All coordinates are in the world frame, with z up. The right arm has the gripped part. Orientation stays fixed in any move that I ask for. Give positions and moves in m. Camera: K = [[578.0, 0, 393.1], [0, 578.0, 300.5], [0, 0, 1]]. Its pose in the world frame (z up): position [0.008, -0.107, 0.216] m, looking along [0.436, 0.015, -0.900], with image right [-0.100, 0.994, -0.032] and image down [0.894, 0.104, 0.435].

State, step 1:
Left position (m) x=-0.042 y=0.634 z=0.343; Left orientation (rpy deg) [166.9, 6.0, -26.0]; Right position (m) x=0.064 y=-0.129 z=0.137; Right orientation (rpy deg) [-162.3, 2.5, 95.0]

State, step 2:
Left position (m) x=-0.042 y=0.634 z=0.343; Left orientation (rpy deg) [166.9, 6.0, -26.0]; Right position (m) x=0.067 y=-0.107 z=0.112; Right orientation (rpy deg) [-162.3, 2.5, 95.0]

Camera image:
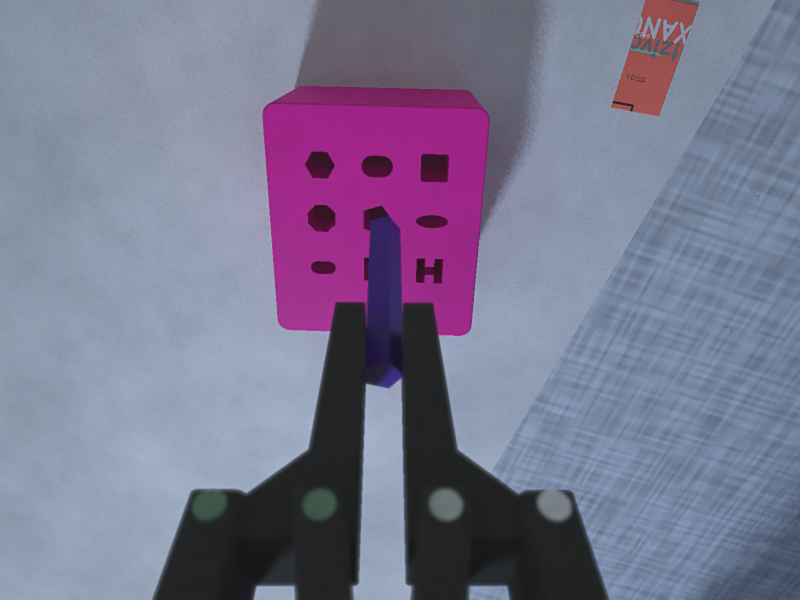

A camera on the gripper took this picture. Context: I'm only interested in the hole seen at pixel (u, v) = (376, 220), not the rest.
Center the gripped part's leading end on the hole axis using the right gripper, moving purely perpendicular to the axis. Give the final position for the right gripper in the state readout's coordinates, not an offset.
x=0.075 y=-0.110 z=0.112
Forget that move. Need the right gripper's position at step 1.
x=0.064 y=-0.129 z=0.137
